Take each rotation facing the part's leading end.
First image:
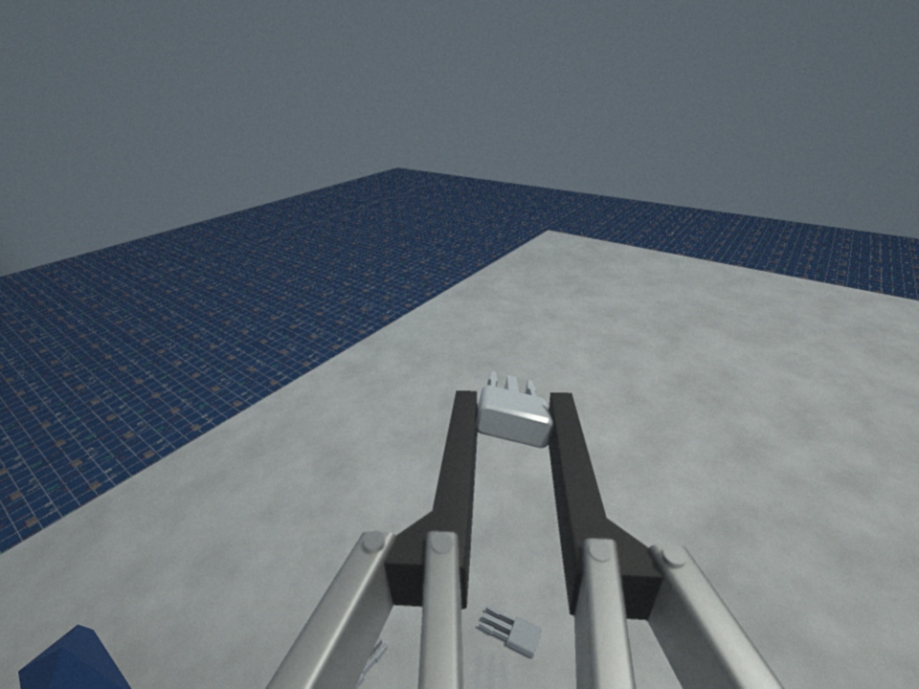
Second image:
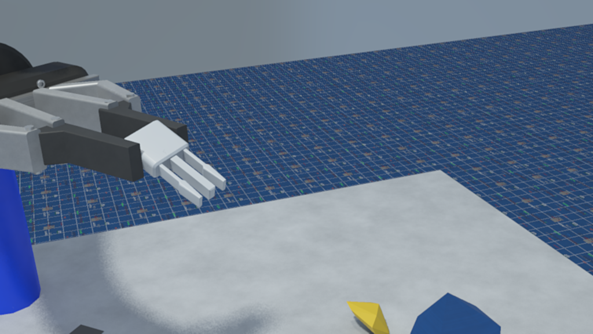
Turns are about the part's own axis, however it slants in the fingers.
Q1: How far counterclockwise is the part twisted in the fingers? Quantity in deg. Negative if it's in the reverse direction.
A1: 12.9
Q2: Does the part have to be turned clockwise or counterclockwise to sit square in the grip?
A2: clockwise
